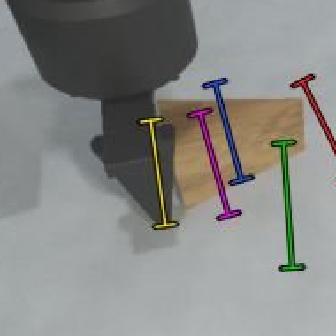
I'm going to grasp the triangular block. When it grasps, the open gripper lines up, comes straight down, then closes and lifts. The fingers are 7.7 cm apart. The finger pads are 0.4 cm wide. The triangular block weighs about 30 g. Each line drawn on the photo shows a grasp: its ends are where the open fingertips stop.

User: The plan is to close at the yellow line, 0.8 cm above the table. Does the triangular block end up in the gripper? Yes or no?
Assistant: No
